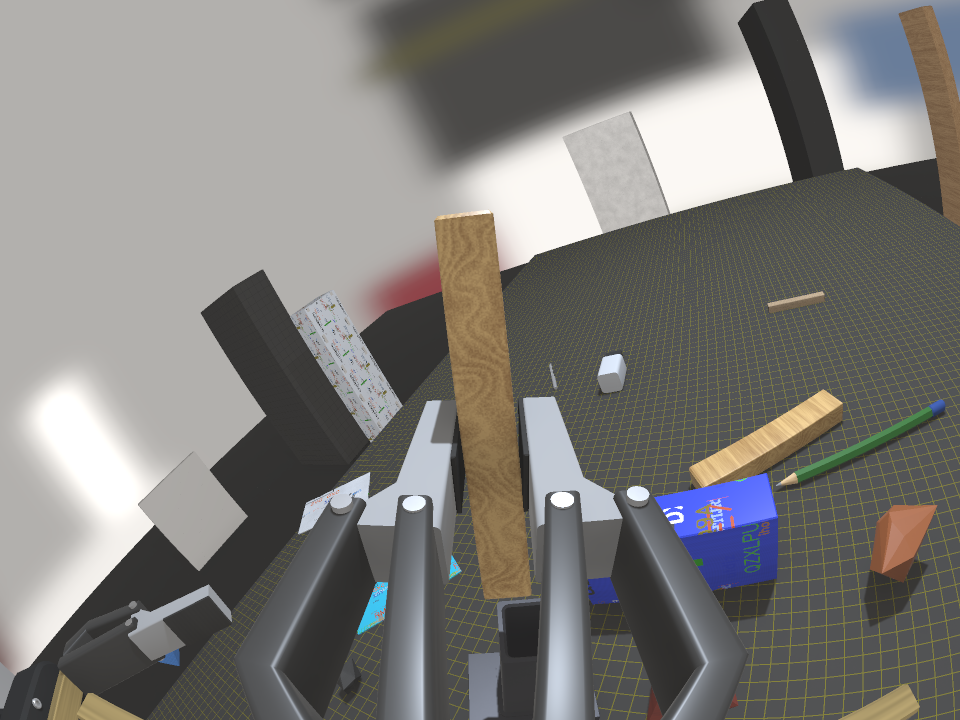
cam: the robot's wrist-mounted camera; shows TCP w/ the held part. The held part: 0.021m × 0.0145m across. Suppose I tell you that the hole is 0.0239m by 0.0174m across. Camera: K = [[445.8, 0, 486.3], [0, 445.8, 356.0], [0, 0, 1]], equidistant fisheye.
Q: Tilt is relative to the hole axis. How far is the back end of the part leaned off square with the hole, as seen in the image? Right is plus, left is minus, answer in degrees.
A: -5°
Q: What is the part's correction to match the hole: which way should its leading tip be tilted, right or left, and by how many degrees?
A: Left, 5 degrees
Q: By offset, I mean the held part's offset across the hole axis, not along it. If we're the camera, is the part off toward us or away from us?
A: toward us
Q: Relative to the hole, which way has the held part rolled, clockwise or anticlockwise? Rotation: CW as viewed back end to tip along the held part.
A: clockwise
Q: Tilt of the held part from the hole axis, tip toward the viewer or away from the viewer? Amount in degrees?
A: toward, 13°
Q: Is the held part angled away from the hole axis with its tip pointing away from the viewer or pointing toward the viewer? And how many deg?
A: toward, 13°
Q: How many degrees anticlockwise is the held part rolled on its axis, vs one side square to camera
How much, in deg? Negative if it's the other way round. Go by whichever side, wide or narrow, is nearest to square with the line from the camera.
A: -4
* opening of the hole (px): [529, 628]
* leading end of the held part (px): [507, 579]
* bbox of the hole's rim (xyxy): [503, 602, 556, 656]
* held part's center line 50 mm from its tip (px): [491, 438]
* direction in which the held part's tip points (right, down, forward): [0.11, 0.98, 0.16]
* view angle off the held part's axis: 52°
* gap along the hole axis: 34 mm
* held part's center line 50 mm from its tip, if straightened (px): [504, 457]
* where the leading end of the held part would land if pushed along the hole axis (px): [509, 632]
